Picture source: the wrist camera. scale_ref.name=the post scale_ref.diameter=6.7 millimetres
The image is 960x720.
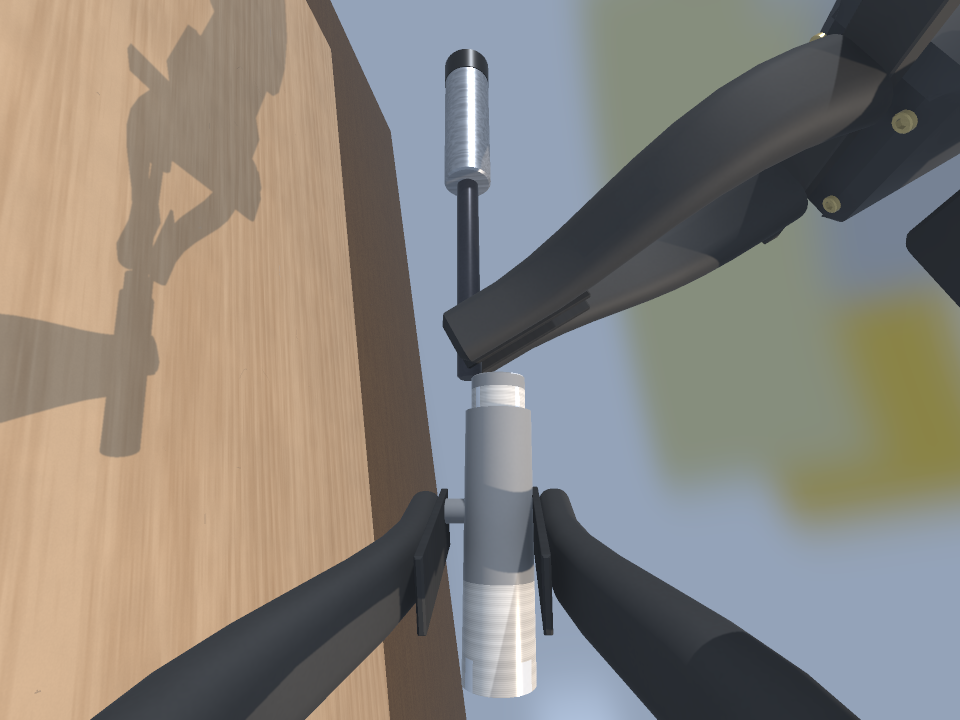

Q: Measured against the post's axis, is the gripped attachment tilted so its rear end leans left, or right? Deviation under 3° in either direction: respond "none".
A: none
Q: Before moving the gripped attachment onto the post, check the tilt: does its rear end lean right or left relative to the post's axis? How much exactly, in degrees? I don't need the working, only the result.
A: 1° left
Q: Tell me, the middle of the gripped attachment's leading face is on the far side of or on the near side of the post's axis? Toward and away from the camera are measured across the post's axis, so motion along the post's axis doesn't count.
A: Near side
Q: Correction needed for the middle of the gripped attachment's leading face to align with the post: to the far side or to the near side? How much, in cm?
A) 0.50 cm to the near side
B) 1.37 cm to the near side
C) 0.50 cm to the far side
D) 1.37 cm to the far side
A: C
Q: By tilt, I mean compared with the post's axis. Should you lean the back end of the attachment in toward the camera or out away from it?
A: toward
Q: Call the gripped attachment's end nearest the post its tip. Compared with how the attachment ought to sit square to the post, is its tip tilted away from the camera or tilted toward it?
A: Toward it
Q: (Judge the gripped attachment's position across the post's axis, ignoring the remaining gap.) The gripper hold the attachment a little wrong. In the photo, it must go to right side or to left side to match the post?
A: Left side
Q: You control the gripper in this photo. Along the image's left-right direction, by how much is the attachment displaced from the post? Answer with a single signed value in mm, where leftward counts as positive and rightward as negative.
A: -7.7 mm
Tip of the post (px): [469, 378]
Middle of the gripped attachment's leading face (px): [498, 377]
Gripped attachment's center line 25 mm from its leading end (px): [498, 475]
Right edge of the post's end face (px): [479, 378]
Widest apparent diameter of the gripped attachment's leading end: 53 px
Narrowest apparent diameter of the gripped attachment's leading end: 12 px
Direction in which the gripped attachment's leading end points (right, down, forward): [0.01, -0.96, 0.27]
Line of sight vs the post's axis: 73°
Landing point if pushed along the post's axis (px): [497, 372]
